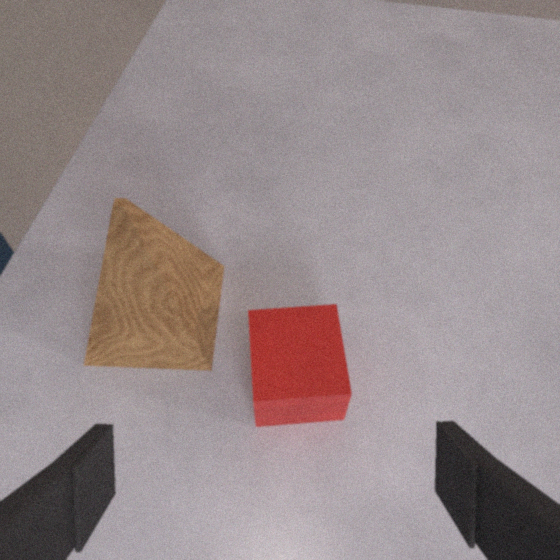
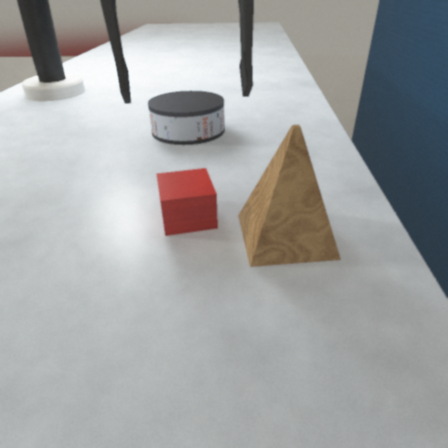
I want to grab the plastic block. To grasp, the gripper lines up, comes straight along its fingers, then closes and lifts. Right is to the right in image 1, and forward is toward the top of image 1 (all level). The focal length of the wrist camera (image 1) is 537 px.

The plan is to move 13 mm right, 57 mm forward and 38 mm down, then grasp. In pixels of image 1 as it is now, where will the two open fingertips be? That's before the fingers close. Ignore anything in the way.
(198, 338) and (421, 337)

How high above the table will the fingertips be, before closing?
36 mm

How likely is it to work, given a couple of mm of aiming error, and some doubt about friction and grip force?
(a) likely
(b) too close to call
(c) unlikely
c

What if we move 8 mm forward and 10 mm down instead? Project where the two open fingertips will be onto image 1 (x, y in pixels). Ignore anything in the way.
(127, 442) and (422, 439)

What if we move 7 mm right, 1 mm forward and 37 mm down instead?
(164, 489) and (427, 486)
